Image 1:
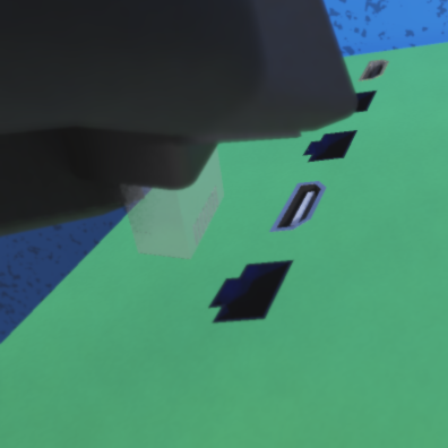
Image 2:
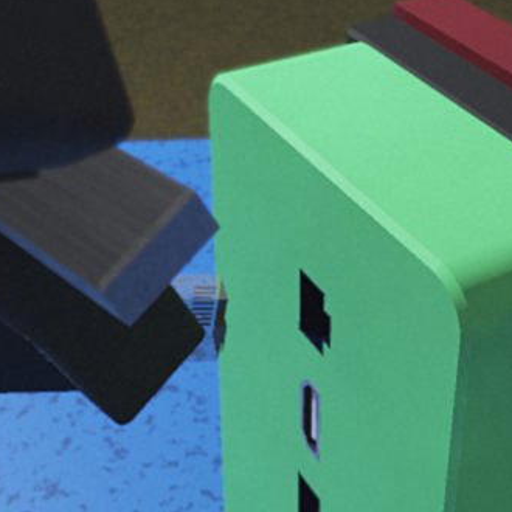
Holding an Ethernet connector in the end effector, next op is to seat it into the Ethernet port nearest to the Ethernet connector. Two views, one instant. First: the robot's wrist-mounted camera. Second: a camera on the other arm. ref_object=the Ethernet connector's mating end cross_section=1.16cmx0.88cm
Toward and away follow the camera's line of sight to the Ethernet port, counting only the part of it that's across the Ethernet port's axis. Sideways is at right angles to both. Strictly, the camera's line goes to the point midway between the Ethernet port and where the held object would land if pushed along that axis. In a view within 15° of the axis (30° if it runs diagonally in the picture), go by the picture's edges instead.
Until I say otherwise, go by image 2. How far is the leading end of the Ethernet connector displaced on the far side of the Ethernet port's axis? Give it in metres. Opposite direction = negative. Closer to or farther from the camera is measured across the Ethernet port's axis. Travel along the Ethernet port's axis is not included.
-0.0060
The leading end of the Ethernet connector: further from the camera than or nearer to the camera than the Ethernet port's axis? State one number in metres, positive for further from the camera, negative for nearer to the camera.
-0.0060
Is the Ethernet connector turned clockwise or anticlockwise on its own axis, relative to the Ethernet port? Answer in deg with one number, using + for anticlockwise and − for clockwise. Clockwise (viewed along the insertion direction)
1.0
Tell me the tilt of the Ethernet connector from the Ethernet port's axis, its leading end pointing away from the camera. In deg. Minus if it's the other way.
-6.0
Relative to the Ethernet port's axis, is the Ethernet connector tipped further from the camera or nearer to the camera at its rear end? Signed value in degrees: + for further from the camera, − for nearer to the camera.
6.0
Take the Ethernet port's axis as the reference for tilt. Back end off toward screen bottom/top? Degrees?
Toward screen top, 18.9°
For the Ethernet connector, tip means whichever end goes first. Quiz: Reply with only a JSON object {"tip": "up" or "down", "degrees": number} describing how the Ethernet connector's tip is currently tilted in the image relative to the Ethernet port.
{"tip": "down", "degrees": 18.9}
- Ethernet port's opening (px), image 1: [255, 289]
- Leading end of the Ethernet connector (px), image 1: [184, 223]
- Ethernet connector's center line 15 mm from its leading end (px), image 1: [165, 135]
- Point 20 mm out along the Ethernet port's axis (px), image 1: [212, 179]
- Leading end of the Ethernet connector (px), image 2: [219, 318]
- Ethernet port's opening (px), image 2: [311, 312]
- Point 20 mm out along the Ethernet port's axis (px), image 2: [203, 351]
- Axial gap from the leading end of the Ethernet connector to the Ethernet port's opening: 0.0176 m
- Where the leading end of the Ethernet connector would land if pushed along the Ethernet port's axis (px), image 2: [317, 283]
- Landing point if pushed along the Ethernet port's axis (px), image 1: [226, 323]
